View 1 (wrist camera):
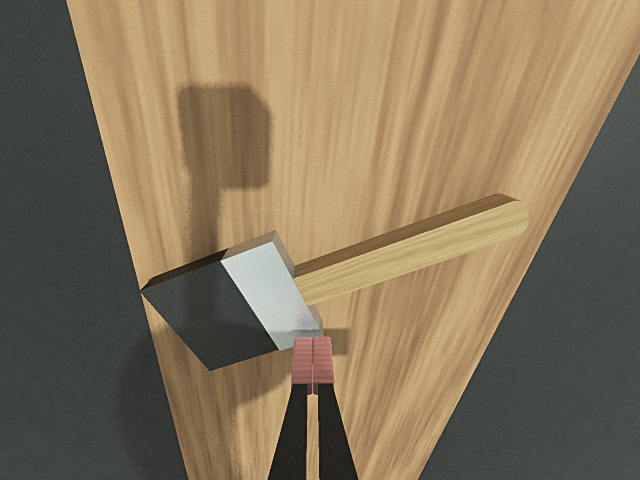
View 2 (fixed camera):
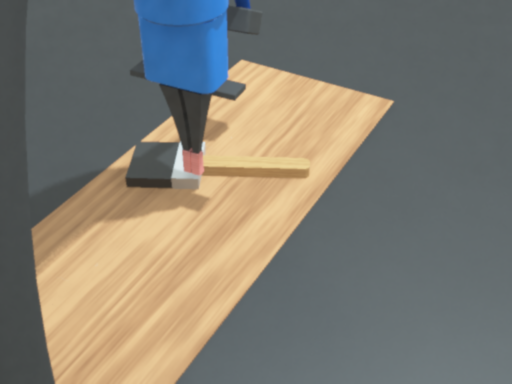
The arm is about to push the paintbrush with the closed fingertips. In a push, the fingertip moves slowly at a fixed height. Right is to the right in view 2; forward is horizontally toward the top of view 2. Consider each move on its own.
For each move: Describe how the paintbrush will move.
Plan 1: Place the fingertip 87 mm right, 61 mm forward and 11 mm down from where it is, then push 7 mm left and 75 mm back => It slides, and turns clockwise by about 25° (seen from above).
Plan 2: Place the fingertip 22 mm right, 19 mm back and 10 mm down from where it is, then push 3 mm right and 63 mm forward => It slides, and turns counterclockwise by about 25° (seen from above).
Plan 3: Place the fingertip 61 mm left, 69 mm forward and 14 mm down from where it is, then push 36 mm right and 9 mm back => It slides along with almost no turn.
